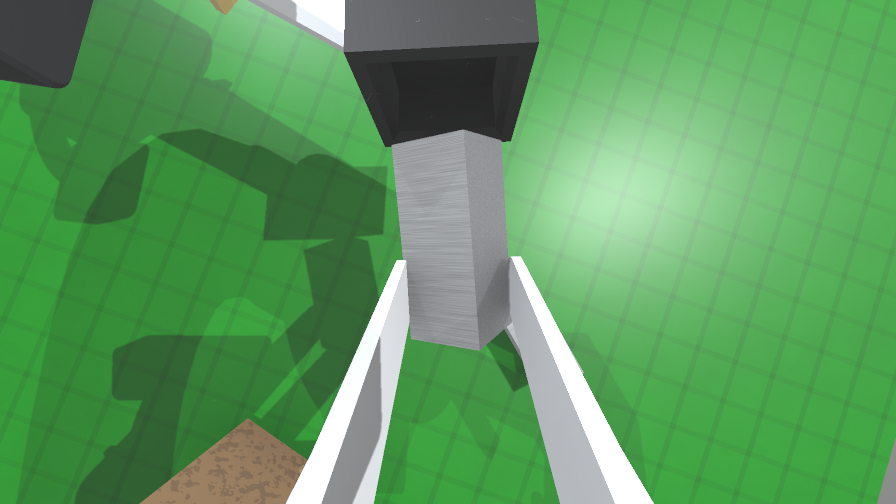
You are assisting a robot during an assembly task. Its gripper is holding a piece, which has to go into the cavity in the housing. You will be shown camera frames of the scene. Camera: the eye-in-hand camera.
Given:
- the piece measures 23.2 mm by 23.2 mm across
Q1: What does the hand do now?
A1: Tilt the piece's tail end 3° to the left and 19° nearer to the camera, pivoting on its leading end. Roll it 31° clockwise, as seen from its tail end. Move the piece 10.0 mm nearer to the camera. Then push it straight in.
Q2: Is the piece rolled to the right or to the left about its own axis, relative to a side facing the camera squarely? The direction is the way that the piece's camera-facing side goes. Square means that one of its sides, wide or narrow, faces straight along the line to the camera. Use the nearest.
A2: Left
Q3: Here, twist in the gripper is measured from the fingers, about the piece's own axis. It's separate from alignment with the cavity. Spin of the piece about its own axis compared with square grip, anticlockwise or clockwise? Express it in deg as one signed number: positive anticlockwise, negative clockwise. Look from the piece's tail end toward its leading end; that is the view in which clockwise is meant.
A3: 31
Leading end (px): (448,142)
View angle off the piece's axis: 80°
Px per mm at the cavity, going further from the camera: 2.3
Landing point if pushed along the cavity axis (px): (447,126)
